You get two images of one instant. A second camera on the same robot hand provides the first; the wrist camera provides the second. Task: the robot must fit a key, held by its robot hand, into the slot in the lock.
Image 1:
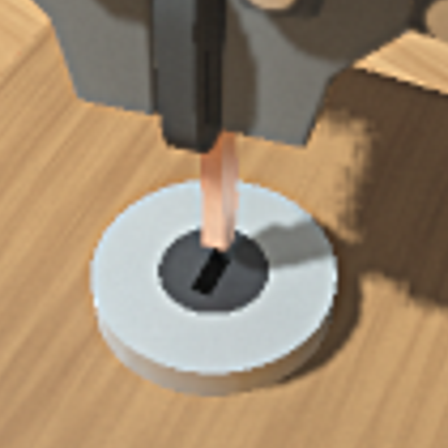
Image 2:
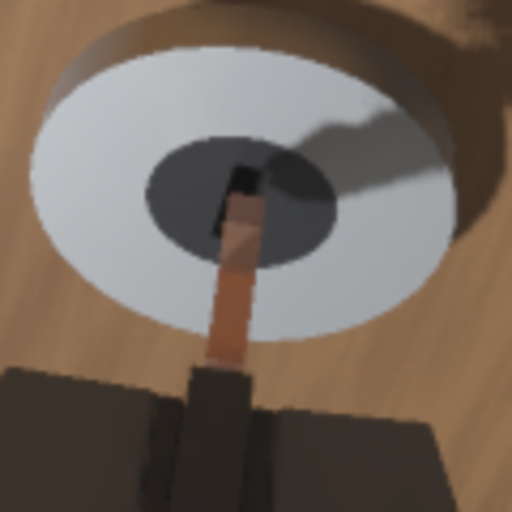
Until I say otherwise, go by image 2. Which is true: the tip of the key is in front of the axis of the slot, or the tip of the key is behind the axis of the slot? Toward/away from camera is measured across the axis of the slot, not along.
In front
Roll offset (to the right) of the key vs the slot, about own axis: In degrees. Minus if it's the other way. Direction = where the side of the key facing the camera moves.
-7
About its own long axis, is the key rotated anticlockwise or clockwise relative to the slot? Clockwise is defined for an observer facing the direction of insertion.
Anticlockwise
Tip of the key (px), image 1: [222, 239]
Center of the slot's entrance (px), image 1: [213, 269]
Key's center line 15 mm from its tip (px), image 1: [222, 153]
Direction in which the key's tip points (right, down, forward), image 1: [0.01, 0.70, 0.72]
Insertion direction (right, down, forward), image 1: [0.01, 0.70, 0.72]
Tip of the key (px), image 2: [246, 207]
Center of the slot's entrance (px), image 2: [241, 204]
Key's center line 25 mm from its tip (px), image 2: [210, 467]
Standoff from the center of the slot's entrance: 3.0 mm
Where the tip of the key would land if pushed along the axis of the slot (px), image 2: [250, 179]
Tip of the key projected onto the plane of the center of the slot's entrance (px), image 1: [222, 254]
